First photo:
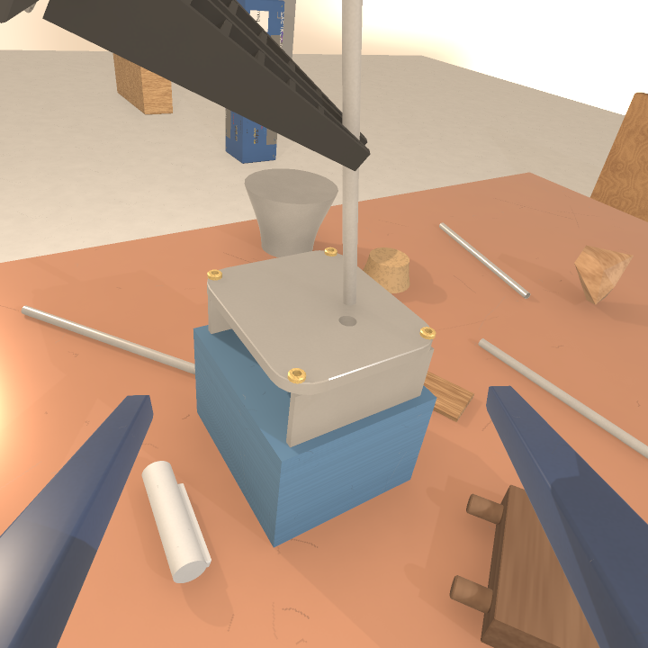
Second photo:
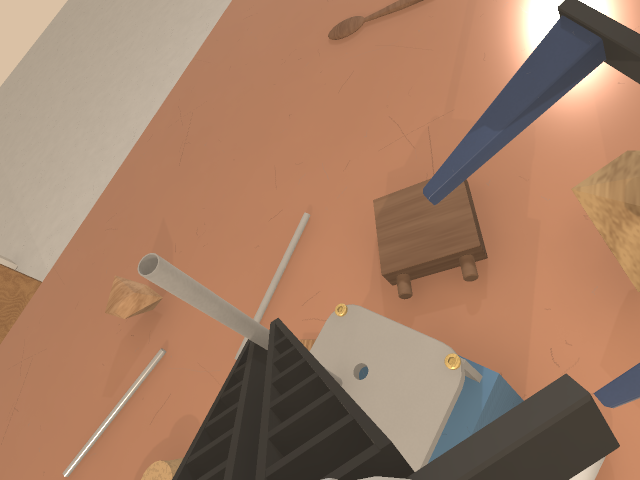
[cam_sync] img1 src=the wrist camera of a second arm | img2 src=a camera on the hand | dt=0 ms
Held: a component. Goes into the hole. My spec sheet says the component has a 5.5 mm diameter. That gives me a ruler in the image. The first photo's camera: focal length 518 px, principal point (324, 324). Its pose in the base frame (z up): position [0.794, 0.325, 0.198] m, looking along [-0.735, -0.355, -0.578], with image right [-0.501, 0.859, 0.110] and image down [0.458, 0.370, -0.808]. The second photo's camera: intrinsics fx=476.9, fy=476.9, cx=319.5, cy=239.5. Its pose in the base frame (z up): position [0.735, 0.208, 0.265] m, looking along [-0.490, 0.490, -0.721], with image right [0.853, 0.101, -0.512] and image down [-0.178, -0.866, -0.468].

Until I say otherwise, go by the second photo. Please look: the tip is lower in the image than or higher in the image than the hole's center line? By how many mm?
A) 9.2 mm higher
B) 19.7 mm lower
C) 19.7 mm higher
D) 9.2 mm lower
D

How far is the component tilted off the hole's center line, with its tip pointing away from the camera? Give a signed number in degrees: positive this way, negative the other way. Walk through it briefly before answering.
If it were straight, the component would be seen about 33° from end-on
It's seen about 22° from end-on
Its back end leans 33 - 22 = 11° towards the camera, so its tip points away from the camera
So: 11

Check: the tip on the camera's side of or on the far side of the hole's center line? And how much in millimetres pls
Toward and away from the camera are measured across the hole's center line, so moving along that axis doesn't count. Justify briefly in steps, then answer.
The second photo: tip at (336, 383), hole at (360, 371)
The first photo: tip at (349, 301), hole at (347, 320)
Let g be the gap along the axis, d the offset away from the second photo's camera, and s the offset downward in the second photo
s ≈ 9.2 mm
In the second photo it looks 6.6 mm out along the axis: 0.51 g + 0.86 d - 0.04 s = 6.6
In the first photo it looks 8.1 mm out along the axis: 0.82 g + 0.37 d + 0.43 s = 8.1
Solving: g = 1.9 mm, d = 7.0 mm
So: Far side, 7.0 mm
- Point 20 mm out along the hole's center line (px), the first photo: (355, 276)
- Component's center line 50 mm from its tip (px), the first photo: (350, 189)
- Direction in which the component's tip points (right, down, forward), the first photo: [0.03, 0.73, 0.69]
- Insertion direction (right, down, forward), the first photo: [-0.11, 0.81, 0.58]
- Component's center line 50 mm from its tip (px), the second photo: (289, 353)
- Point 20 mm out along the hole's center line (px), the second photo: (338, 357)
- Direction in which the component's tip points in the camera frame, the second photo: [0.35, 0.45, 0.82]
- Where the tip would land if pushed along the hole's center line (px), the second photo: (338, 384)
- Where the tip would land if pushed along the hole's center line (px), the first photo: (348, 304)

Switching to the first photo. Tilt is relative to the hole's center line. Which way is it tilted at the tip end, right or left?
right

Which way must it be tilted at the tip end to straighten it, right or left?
left
